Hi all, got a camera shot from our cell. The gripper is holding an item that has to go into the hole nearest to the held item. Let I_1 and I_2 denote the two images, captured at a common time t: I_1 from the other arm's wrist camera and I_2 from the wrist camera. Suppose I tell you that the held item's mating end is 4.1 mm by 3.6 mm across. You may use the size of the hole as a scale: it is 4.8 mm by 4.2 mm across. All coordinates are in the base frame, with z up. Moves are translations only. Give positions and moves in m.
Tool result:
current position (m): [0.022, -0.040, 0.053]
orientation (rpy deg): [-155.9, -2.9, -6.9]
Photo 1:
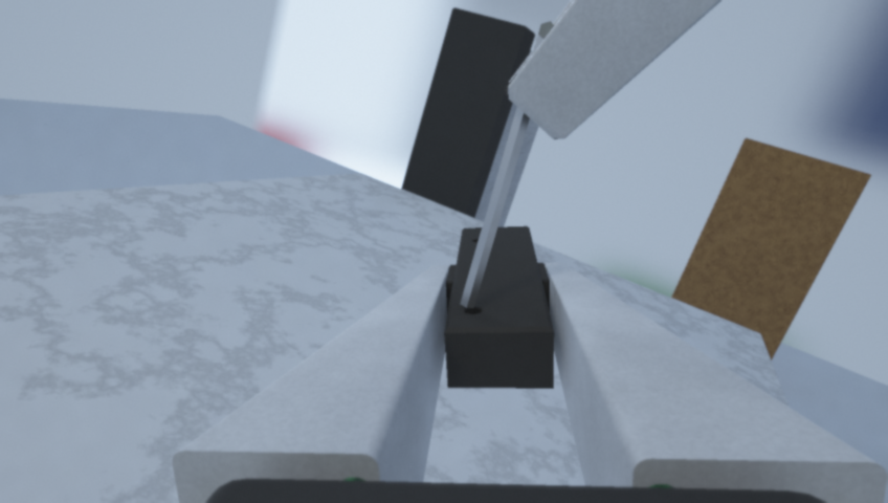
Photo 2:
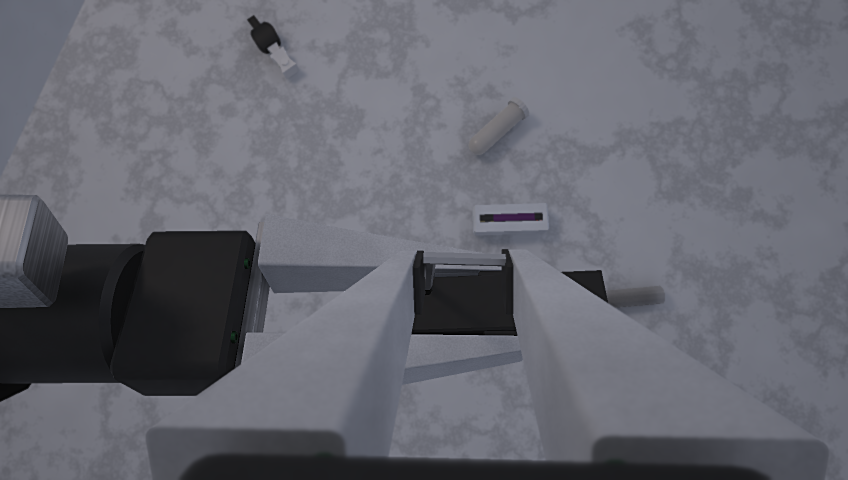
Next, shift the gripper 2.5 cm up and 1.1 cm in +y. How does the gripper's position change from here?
[0.000, 0.011, 0.025]
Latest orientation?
[-155.9, -2.9, -6.9]
